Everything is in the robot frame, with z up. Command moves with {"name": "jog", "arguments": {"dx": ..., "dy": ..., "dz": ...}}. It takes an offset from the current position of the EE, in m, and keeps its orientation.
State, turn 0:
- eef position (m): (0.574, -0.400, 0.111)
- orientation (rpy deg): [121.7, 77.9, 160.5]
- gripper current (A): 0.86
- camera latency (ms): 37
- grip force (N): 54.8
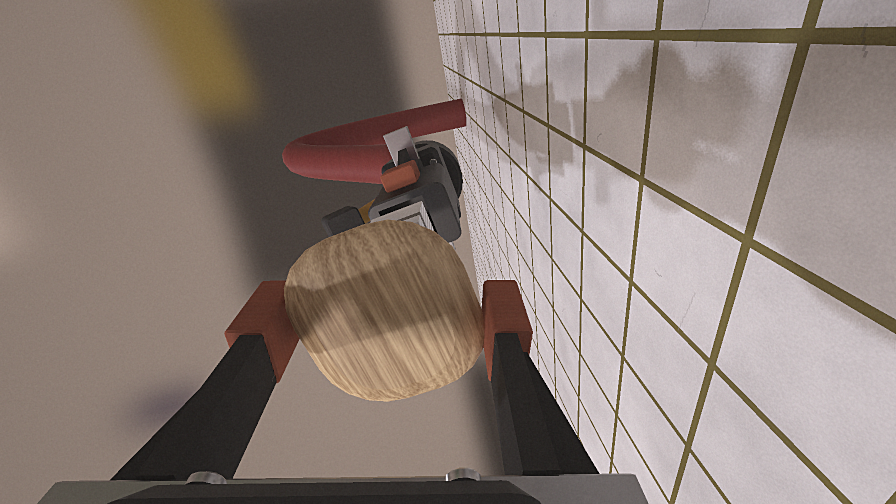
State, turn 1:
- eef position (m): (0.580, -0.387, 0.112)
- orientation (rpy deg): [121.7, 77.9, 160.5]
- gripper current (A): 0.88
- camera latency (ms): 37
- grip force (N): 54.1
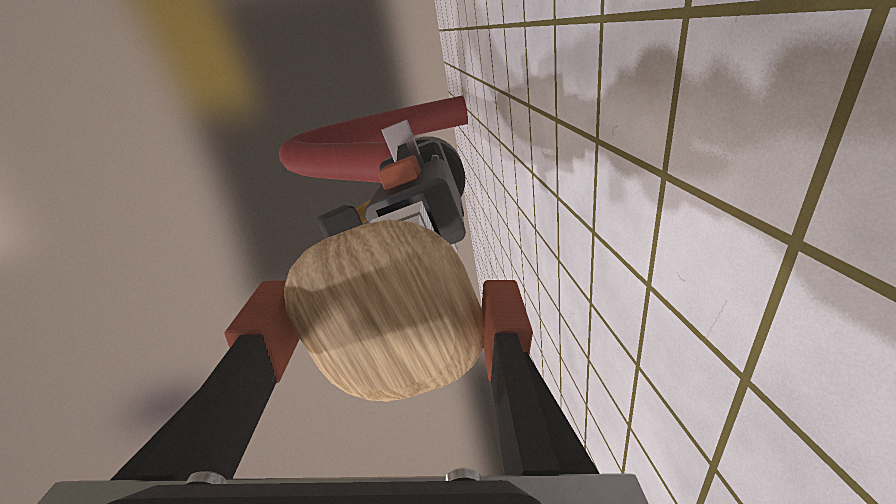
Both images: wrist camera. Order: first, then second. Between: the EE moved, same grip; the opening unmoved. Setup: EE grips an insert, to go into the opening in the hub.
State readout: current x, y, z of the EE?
(0.580, -0.387, 0.112)

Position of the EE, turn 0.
(0.574, -0.400, 0.111)
